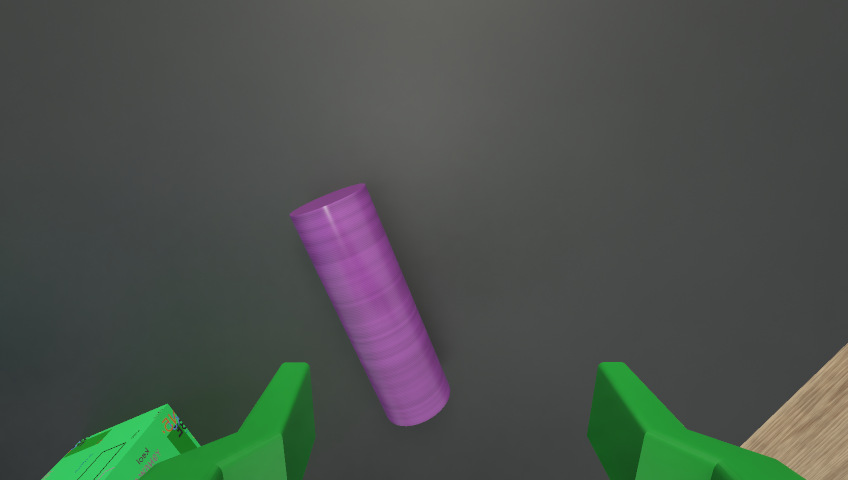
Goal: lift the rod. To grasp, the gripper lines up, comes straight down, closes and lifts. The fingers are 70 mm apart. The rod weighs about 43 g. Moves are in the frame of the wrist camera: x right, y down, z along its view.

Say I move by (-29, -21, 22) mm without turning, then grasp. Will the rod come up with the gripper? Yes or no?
No

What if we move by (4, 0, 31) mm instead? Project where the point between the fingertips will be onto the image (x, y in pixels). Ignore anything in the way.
(457, 365)

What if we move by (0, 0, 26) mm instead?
(447, 369)
